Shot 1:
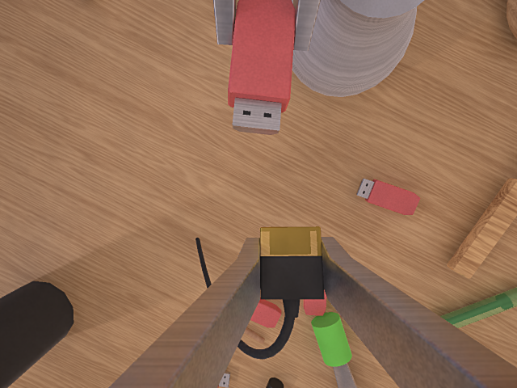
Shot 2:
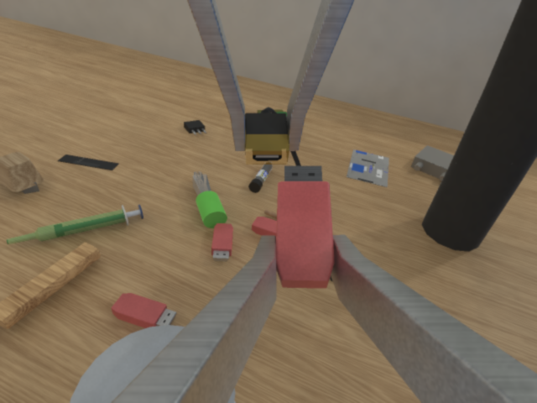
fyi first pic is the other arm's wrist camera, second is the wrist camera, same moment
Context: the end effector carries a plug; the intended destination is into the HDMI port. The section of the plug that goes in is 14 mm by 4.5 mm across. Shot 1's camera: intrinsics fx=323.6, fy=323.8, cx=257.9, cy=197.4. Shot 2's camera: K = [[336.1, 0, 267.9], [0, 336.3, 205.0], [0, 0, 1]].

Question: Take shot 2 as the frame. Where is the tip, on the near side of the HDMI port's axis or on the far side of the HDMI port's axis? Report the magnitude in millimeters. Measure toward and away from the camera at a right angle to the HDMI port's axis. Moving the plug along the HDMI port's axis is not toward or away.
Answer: Near side, 25.7 mm
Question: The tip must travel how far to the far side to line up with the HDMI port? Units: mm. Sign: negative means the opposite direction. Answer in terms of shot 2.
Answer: 25.7
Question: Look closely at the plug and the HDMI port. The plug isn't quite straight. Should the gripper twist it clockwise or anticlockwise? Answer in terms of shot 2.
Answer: clockwise
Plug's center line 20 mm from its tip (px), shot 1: (260, 70)
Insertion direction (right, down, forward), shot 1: [0.01, 0.97, -0.25]
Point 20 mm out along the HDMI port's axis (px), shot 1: (287, 176)
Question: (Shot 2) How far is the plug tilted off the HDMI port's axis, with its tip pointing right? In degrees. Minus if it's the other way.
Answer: 5
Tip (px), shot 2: (302, 168)
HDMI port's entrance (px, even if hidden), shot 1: (289, 229)
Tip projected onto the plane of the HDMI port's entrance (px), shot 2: (297, 118)
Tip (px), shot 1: (255, 130)
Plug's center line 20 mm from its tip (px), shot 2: (303, 214)
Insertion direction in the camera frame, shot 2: [-0.04, -0.88, 0.47]
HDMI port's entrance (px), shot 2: (267, 158)
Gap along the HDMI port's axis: 25.5 mm
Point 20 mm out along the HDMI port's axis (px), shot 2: (268, 193)
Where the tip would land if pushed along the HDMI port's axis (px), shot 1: (255, 214)
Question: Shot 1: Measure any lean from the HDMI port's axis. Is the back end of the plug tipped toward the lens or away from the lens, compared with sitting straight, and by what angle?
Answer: Toward the lens, 2°
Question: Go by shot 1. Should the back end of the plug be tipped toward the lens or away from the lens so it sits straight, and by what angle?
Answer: Away from the lens, 2°
